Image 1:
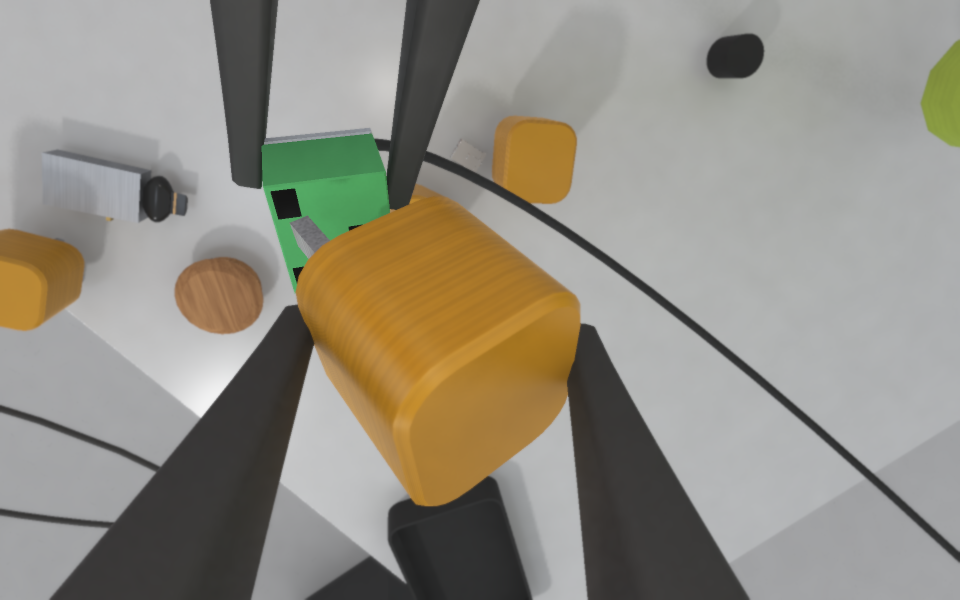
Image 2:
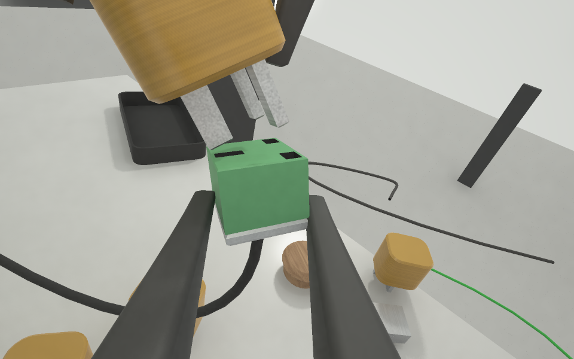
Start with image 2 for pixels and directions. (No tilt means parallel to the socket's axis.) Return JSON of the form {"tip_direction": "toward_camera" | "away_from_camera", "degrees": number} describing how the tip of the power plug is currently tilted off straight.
{"tip_direction": "away_from_camera", "degrees": 4}
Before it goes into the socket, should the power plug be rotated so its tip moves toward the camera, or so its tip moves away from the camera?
It should be rotated so its tip moves toward the camera.
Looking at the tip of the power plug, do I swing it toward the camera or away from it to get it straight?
Toward
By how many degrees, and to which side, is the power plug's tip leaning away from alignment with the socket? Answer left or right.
19 degrees, right
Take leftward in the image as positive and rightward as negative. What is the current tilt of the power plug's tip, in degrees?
-19°
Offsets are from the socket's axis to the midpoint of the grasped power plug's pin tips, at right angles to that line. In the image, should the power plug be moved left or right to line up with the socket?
Right
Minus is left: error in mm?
-2.6 mm
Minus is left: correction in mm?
2.6 mm
